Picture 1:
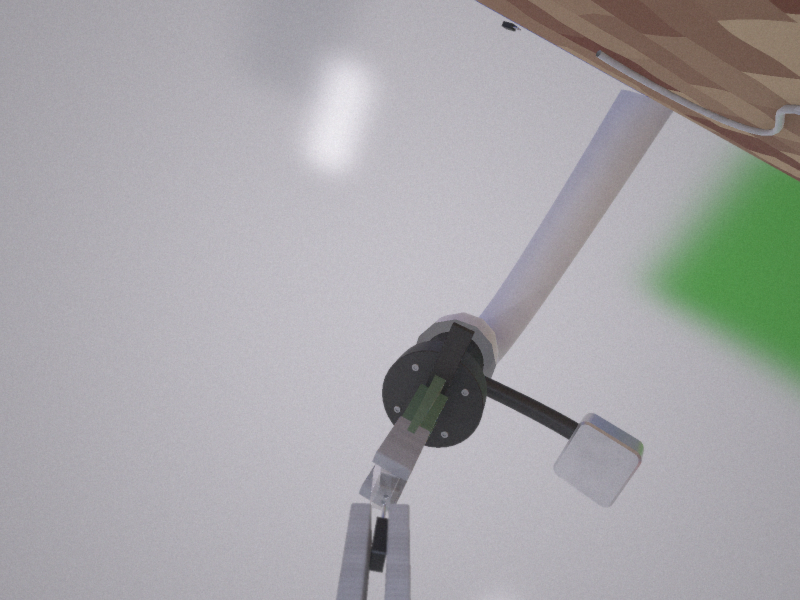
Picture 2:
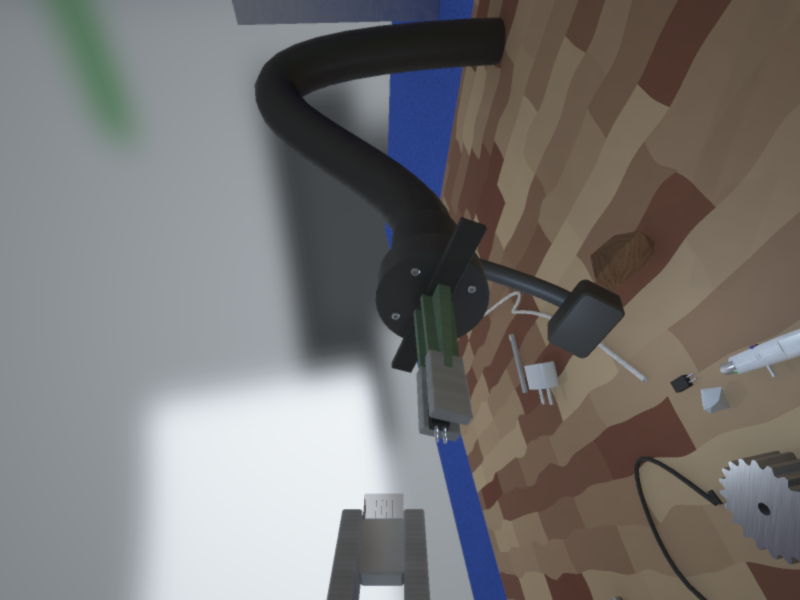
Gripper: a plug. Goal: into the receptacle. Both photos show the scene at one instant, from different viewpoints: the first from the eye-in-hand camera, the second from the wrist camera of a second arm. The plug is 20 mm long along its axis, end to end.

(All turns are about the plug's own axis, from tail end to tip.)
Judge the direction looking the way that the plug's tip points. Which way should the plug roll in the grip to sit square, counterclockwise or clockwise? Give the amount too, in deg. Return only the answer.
8° counterclockwise
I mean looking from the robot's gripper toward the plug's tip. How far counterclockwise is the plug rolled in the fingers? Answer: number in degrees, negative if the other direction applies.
-8
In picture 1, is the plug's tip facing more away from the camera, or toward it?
away
